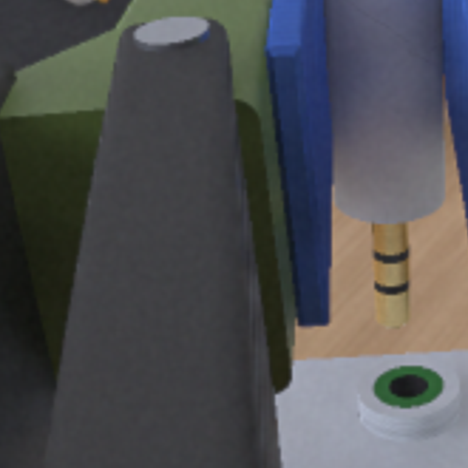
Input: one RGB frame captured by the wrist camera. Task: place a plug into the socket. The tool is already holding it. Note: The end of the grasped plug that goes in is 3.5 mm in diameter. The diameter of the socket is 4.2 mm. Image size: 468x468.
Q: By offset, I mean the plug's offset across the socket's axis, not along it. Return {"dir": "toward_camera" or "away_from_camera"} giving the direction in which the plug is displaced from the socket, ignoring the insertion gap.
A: {"dir": "toward_camera"}
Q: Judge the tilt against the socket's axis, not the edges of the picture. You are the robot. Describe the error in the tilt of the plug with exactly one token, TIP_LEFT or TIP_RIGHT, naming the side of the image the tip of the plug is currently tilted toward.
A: TIP_LEFT
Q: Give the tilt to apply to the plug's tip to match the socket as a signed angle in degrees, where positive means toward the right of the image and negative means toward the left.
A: +2°
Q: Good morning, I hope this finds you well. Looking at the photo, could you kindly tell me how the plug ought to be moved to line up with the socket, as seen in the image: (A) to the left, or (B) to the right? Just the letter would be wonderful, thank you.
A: B
